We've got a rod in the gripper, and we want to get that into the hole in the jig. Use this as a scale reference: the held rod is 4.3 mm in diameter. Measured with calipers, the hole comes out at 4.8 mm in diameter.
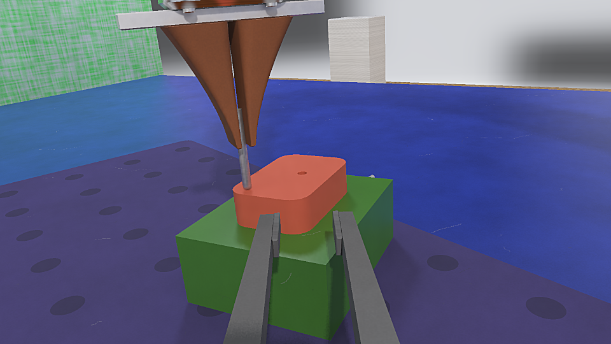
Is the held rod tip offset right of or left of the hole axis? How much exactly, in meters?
Left, 0.028 m
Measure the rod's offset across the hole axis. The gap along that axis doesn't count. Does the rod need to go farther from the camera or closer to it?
Farther from the camera, by 16 mm.
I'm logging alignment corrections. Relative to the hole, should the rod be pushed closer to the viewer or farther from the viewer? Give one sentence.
It should be pushed farther from the viewer.
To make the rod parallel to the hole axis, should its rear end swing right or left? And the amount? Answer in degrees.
Right, 1°
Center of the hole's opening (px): [302, 173]
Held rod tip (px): [247, 189]
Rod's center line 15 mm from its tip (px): [243, 159]
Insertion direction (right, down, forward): [0.07, 0.93, 0.35]
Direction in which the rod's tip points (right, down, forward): [0.09, 0.96, 0.28]
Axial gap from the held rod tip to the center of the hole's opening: 0.000 m
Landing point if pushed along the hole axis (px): [247, 189]
